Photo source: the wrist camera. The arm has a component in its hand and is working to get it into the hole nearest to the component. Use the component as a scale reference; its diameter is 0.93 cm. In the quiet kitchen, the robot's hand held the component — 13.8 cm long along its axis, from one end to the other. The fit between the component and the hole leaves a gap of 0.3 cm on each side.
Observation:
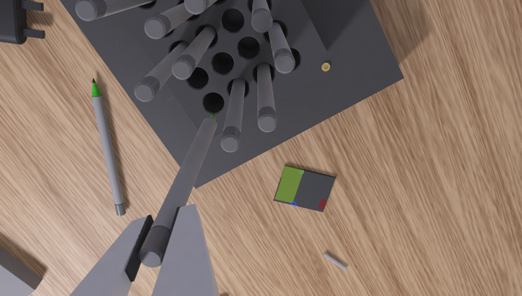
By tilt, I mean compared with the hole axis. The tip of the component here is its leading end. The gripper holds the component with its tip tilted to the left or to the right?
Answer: The tip is tilted to the right.
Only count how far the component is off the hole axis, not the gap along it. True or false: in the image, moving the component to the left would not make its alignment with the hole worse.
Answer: True
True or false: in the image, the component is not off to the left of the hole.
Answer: True
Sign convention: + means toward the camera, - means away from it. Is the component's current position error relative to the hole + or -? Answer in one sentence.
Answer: The error is +.
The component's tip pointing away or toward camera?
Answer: toward
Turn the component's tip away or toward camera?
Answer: away
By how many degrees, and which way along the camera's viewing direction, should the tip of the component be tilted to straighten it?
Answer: 5° away from the camera
